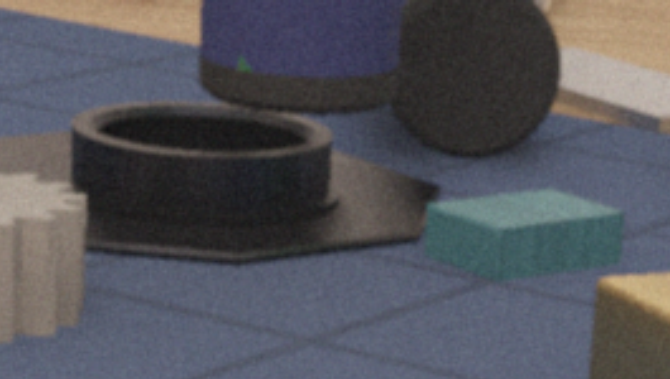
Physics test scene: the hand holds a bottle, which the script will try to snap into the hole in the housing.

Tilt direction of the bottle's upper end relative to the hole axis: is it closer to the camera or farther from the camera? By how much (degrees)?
0°
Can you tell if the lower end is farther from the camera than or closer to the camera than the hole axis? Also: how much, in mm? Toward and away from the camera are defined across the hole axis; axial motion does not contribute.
Can't tell exactly from this view: somewhere between 7 mm closer and 3 mm farther. I'd look again from closer, or from another side.
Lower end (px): (297, 97)
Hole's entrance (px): (202, 128)
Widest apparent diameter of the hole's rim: 211 px
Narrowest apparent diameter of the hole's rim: 43 px
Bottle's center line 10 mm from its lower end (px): (299, 43)
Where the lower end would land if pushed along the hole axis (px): (295, 131)
